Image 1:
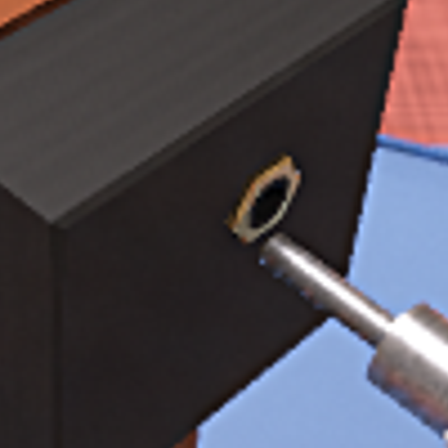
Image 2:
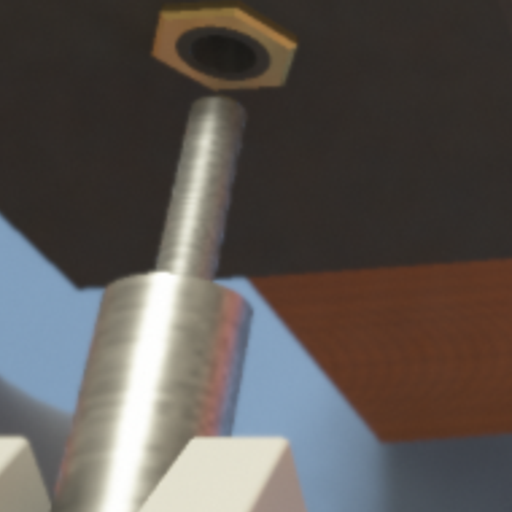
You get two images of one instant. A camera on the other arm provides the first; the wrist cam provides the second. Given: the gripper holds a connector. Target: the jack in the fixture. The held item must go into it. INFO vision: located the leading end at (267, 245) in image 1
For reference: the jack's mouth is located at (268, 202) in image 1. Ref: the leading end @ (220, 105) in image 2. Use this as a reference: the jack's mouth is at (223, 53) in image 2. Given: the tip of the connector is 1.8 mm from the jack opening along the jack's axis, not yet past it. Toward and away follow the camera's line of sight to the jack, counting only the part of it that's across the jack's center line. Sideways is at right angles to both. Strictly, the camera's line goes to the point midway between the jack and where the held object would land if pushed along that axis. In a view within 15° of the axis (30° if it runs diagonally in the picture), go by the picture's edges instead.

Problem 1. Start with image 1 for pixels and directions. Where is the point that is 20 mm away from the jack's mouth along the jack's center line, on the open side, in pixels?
(416, 306)
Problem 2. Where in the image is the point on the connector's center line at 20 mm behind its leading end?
(413, 354)
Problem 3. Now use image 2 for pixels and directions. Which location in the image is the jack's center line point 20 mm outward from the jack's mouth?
(174, 276)
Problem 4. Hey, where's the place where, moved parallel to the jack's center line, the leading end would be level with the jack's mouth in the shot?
(224, 87)
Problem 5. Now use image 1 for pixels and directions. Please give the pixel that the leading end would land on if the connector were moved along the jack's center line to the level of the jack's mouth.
(255, 236)
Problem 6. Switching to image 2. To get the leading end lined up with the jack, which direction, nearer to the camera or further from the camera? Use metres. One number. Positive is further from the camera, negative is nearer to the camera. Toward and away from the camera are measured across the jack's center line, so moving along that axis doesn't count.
-0.0044
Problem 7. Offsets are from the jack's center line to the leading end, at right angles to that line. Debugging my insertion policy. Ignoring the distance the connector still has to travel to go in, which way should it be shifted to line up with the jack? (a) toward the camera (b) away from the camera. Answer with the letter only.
a
